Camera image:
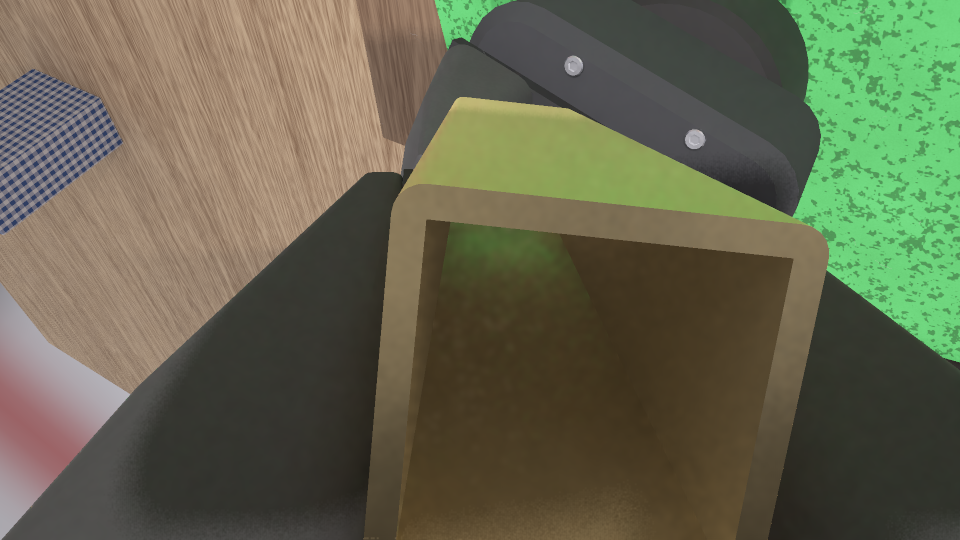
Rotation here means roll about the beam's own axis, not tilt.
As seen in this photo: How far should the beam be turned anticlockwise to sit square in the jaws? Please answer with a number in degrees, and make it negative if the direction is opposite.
+7

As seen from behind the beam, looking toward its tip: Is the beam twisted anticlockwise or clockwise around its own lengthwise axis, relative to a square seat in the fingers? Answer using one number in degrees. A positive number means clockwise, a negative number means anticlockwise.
+7
